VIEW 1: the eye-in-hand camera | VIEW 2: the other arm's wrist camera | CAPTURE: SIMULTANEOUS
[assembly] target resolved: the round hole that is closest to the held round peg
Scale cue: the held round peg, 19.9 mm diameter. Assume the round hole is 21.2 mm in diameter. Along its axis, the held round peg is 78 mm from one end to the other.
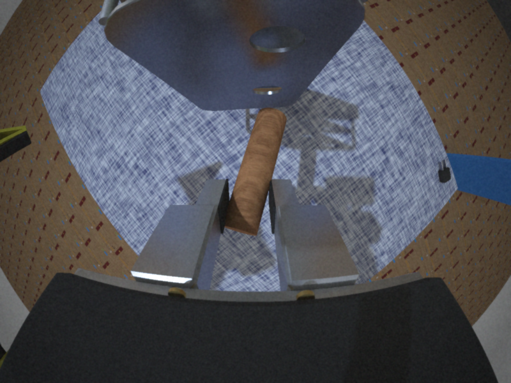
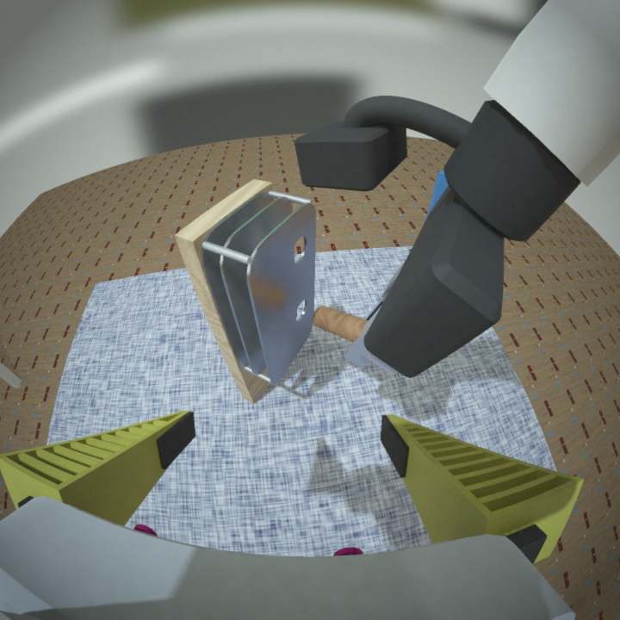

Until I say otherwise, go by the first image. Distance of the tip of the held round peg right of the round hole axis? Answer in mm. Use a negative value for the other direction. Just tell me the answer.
2

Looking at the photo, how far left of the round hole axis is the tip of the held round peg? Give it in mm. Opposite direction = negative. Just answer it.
-2

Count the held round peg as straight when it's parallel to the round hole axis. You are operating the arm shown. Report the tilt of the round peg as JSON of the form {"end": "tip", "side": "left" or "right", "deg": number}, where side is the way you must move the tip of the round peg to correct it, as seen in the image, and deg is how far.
{"end": "tip", "side": "left", "deg": 15.4}

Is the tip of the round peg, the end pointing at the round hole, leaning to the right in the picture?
Yes

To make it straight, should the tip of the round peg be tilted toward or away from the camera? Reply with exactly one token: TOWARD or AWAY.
TOWARD

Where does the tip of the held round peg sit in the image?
(272, 117)

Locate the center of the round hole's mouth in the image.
(267, 90)

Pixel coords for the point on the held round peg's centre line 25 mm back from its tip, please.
(263, 148)

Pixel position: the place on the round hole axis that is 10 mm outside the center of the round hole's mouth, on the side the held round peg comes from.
(268, 104)

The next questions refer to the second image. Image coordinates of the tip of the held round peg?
(321, 316)

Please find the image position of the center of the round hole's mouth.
(301, 310)

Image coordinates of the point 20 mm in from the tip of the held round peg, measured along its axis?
(336, 322)

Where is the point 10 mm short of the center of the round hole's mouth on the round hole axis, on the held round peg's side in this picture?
(311, 314)

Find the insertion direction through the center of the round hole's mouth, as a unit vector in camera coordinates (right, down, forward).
[-0.88, -0.36, 0.30]

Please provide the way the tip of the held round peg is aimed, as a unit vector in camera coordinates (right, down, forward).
[-0.61, -0.23, 0.76]

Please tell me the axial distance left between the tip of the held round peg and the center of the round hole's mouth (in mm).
19

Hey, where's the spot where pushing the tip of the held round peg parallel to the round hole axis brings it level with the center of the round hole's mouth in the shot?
(302, 308)

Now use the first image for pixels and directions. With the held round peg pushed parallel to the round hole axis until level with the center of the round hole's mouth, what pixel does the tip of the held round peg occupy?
(270, 90)
